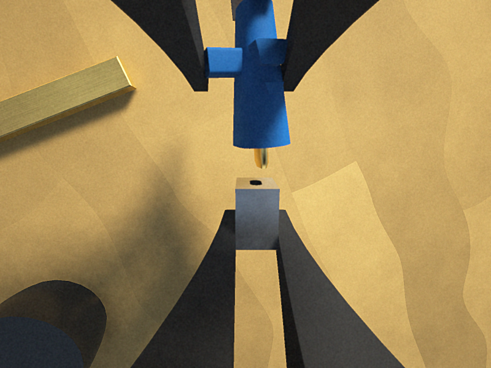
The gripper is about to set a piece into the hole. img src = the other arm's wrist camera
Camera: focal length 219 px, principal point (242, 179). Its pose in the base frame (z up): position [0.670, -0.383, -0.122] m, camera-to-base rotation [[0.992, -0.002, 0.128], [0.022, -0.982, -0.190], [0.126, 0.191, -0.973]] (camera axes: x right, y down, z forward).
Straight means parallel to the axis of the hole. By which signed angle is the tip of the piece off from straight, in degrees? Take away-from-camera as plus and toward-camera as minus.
+5°

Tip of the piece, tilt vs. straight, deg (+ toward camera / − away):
-5°

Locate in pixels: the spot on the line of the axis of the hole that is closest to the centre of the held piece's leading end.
(255, 166)

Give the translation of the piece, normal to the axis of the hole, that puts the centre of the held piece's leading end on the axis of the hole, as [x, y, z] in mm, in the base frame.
[-2.0, 0.0, -1.6]

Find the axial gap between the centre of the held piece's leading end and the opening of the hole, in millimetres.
6.5 mm

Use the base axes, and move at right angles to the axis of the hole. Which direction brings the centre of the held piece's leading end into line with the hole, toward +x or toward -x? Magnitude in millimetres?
-x, 2.0 mm

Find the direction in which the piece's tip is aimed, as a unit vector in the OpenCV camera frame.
[0.07, 0.96, 0.28]

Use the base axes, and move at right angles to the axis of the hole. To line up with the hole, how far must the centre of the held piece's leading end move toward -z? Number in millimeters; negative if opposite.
1.6

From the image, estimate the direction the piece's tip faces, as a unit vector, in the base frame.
[0.11, -0.99, -0.08]

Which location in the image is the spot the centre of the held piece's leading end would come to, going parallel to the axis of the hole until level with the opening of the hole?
(261, 183)

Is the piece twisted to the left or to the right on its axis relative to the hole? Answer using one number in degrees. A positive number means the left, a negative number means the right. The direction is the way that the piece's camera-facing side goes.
-20

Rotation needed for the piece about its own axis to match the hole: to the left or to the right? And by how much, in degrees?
left, 20 degrees

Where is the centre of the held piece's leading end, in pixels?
(261, 167)

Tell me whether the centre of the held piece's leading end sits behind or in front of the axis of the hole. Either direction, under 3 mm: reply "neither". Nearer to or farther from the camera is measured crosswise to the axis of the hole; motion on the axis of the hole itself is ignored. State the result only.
neither

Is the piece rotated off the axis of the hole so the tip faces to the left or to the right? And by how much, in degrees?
right, 4 degrees

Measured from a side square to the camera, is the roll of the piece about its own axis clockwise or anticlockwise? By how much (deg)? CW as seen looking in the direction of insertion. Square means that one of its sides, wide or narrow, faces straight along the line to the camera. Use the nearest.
anticlockwise, 25 degrees

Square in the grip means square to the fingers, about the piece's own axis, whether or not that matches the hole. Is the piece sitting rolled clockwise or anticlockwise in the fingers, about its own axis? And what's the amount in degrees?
anticlockwise, 21 degrees

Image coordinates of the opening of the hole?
(255, 182)

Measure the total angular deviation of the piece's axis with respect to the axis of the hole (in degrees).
6 degrees
